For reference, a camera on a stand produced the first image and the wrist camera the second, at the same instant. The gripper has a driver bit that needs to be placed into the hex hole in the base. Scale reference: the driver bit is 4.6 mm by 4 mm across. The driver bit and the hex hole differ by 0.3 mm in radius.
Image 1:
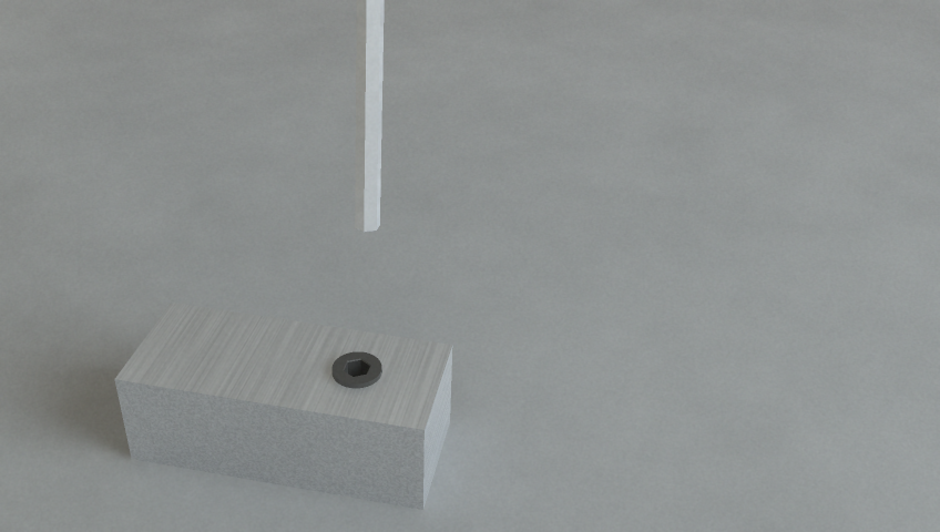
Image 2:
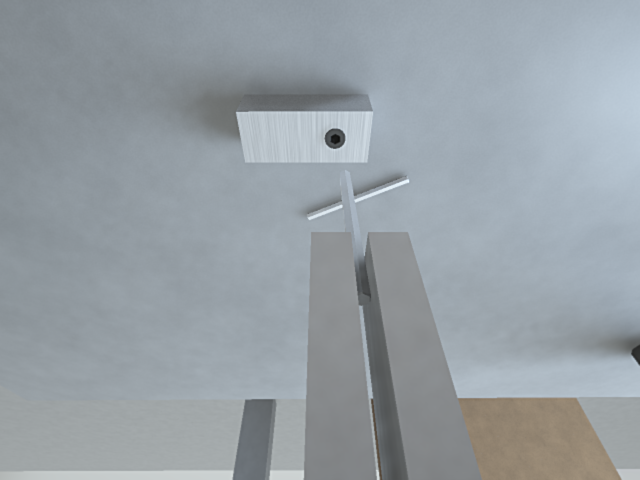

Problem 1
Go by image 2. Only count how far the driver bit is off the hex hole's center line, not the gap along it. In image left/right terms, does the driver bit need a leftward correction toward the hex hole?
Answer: Yes
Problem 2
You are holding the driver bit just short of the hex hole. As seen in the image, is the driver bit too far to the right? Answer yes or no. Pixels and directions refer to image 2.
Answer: Yes
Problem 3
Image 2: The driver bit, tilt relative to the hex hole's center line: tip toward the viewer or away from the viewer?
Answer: away
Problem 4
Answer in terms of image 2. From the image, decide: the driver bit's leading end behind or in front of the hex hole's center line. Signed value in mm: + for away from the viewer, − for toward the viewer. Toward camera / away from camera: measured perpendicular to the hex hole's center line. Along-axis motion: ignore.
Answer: -0.7
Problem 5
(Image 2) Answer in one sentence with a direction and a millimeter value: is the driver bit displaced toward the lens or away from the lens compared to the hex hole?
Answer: It is displaced 0.7 mm toward the lens.
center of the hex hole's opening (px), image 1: (357, 367)
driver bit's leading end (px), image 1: (367, 227)
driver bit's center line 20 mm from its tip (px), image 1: (368, 121)
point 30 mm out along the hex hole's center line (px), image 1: (352, 240)
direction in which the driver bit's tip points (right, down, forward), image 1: [-0.06, 0.89, 0.45]
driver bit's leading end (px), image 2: (344, 174)
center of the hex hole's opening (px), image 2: (335, 139)
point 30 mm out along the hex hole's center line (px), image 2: (337, 173)
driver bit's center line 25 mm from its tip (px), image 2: (348, 205)
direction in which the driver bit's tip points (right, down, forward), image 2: [0.01, -0.58, 0.81]
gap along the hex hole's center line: 32.6 mm
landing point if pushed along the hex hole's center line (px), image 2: (340, 137)
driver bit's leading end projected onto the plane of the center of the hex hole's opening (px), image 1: (370, 366)
